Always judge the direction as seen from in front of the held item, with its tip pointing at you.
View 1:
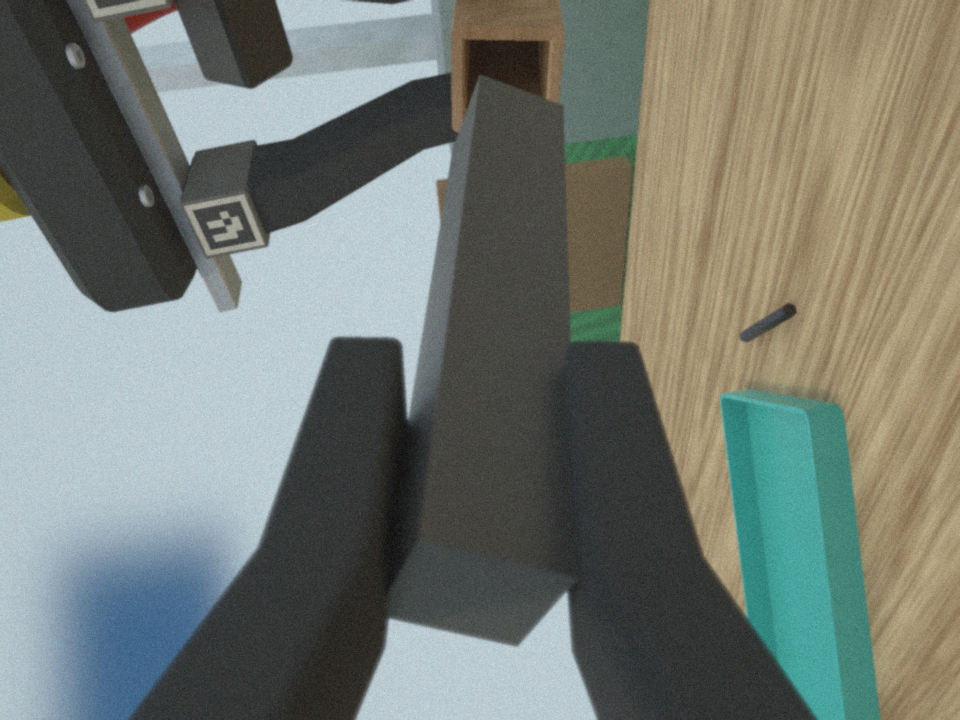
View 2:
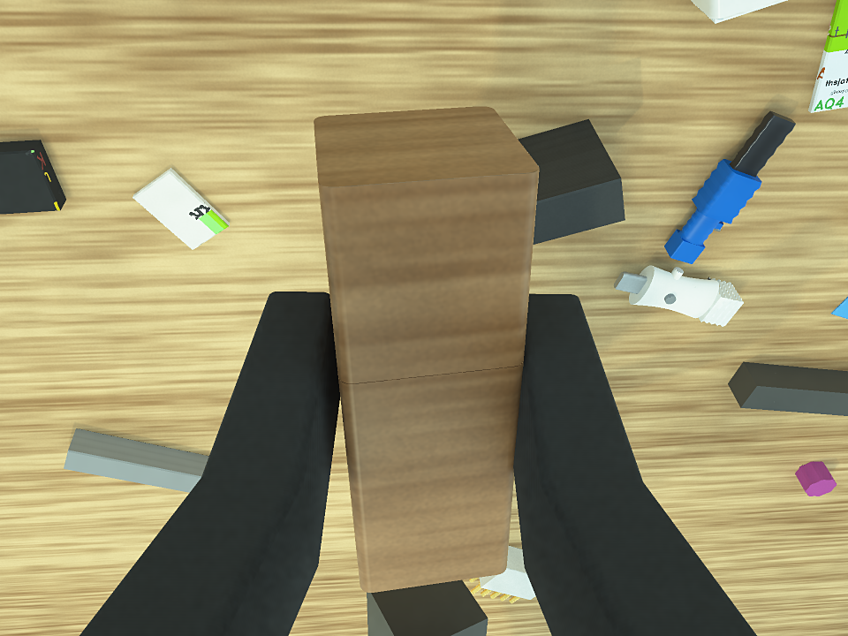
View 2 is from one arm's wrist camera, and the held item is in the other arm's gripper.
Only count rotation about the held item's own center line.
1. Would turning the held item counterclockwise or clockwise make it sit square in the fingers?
clockwise
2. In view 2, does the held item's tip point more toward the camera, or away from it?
toward
